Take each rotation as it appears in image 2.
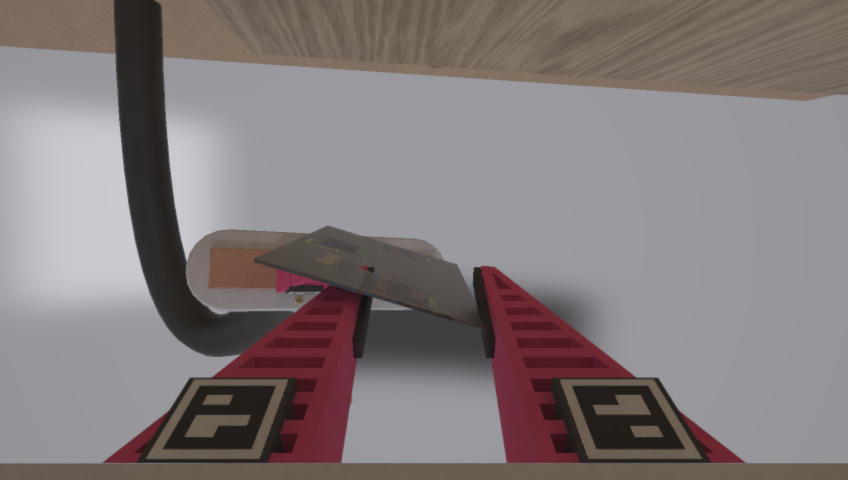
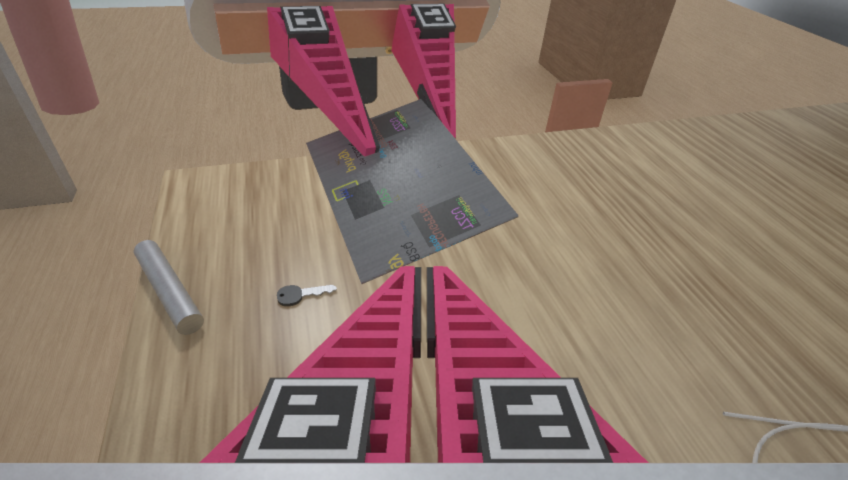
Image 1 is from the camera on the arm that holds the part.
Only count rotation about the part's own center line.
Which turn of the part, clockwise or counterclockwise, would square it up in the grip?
Clockwise
